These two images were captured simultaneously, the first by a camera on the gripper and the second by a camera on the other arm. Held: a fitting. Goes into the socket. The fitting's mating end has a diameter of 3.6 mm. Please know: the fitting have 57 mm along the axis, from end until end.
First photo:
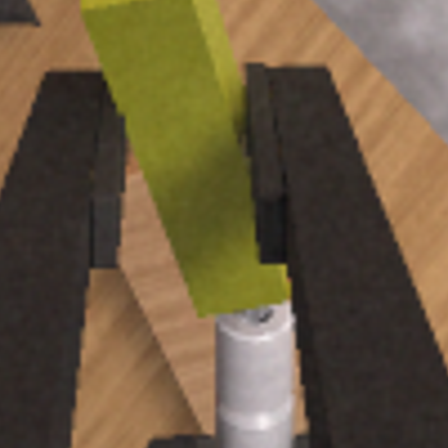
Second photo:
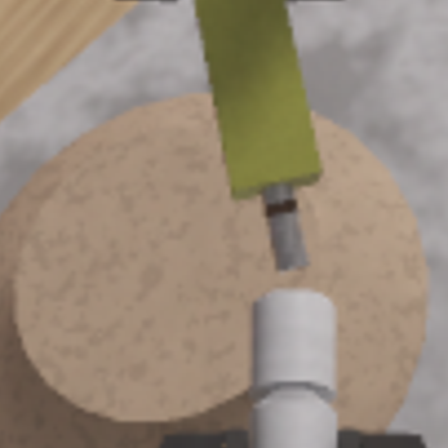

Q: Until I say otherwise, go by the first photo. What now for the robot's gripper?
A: Tilt the fitting's back end 11 degrees to the right and 21 degrees further from the camera, pivoting on its tip. Move the fitting 3 mm further from the camera. Then guide it straight in.
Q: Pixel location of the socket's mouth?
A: [254, 309]
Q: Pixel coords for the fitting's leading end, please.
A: [255, 305]
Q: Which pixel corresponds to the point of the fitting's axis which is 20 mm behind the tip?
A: [218, 197]
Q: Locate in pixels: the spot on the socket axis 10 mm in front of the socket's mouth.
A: [254, 230]
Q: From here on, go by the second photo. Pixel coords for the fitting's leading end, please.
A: [293, 269]
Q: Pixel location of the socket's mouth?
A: [292, 304]
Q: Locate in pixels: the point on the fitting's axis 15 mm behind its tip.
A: [264, 129]
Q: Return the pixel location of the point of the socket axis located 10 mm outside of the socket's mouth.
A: [292, 216]
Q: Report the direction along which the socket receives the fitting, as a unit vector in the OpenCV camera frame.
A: [0.00, 0.79, -0.62]
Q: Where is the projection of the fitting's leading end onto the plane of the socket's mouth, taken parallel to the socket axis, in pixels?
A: [293, 294]
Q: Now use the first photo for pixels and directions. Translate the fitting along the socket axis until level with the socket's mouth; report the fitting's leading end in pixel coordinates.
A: [255, 327]
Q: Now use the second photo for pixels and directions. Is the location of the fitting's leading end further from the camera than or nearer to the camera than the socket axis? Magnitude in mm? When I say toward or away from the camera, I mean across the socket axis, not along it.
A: 3 mm nearer
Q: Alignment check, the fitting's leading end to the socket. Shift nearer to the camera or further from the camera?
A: Further
